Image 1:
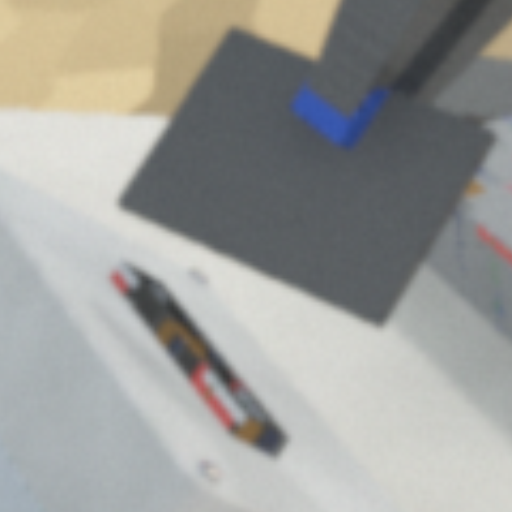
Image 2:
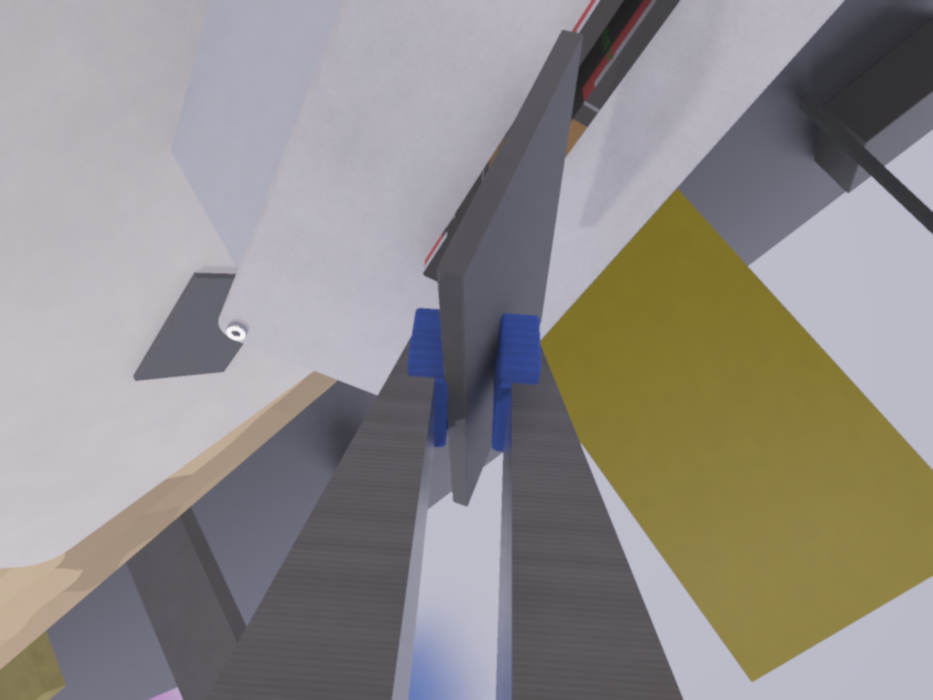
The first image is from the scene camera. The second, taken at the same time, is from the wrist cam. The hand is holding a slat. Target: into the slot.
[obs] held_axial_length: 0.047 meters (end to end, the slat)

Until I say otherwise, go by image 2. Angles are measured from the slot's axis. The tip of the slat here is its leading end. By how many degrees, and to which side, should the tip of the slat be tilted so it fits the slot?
19° to the left
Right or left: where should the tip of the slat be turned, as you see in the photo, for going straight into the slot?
left
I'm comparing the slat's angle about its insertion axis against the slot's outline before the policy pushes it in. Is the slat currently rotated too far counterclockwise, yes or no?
Yes.
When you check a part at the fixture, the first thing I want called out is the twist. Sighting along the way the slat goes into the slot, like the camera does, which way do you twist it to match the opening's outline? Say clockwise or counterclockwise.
clockwise
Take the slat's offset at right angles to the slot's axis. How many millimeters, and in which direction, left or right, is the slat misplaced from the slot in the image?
2.9 mm, right
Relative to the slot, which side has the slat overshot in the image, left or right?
Right
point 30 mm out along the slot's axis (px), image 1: x=280, y=221
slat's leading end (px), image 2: x=549, y=208
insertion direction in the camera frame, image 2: [0.06, -0.71, 0.71]
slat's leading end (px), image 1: x=244, y=264
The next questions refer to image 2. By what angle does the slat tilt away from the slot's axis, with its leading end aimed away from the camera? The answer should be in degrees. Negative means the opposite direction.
-10
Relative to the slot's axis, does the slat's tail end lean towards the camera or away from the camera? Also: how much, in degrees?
away, 10°
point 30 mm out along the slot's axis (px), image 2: x=534, y=244
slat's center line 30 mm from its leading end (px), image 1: x=320, y=144
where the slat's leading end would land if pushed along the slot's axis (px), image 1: x=194, y=342
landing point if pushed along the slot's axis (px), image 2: x=546, y=156
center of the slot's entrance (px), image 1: x=201, y=344
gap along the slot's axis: 18.9 mm
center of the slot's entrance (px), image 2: x=532, y=156
